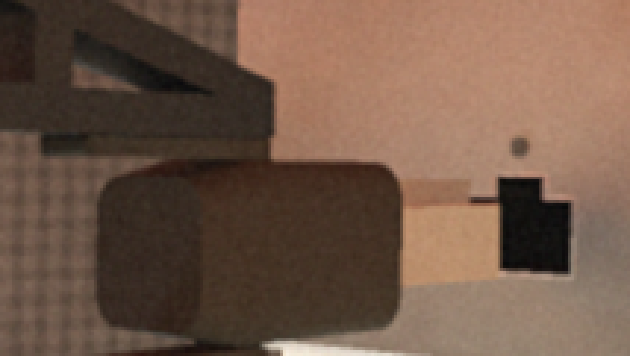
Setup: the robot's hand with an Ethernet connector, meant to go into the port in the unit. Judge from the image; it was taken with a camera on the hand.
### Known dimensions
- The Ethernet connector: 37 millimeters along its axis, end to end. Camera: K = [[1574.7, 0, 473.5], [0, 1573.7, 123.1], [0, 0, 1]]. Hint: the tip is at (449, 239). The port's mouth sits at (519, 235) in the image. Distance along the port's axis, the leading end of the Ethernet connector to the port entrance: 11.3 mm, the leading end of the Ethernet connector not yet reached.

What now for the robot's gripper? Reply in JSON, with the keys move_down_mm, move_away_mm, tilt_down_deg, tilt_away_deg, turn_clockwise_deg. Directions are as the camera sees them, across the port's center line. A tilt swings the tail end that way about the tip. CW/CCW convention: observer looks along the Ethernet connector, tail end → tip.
{"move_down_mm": 0.0, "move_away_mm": -0.1, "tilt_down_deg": 0, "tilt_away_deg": 0, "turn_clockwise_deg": 0}
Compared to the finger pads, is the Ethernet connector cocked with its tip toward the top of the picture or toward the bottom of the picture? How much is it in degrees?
0 degrees
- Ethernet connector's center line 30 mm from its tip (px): (214, 250)
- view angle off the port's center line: 34 degrees
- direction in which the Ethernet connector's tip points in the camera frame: [0.59, 0.03, 0.81]
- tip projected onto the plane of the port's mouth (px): (518, 235)
